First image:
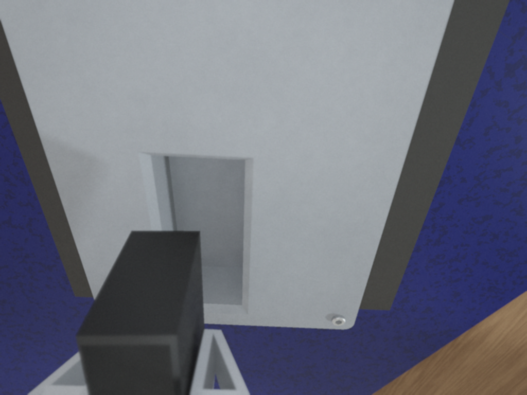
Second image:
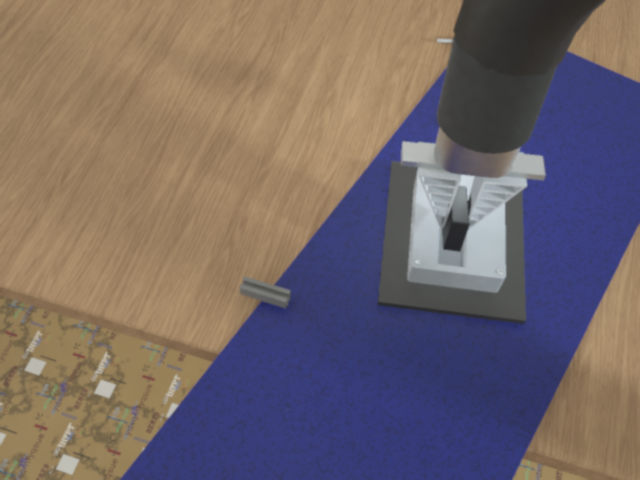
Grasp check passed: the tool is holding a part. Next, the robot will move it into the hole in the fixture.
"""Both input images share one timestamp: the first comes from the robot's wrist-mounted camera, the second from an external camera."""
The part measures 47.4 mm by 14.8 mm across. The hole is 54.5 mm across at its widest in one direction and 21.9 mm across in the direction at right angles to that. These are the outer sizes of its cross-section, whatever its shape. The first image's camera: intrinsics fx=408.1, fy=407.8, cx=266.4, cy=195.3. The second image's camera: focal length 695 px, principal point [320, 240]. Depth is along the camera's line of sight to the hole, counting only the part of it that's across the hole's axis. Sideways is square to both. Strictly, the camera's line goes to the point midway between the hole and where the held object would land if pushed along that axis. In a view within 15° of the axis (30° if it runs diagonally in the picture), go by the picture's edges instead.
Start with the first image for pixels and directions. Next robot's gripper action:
Tilt the part's rear end 14° away from the camera, pivoting on its leading end. Move the part 4 mm right and 6 mm towards the camera. Then slide it straight in.
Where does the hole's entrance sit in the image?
[202, 246]
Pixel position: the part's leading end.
[174, 313]
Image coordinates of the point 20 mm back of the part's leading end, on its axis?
[157, 381]
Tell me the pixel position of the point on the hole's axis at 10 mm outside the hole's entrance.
[196, 275]
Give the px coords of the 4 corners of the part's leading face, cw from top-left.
[137, 232], [196, 232], [204, 380], [155, 381]
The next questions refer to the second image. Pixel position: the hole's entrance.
[452, 237]
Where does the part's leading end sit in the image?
[450, 231]
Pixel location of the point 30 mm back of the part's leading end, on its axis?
[458, 206]
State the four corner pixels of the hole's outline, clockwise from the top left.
[440, 210], [465, 213], [463, 266], [438, 262]
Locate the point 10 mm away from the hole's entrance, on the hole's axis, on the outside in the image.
[454, 231]
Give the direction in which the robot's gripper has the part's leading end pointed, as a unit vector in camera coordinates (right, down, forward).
[-0.10, 0.70, 0.71]
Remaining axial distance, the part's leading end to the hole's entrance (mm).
18 mm
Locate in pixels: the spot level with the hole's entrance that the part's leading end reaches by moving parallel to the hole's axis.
[446, 242]
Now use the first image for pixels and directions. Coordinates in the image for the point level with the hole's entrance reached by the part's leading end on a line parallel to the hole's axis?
[186, 260]
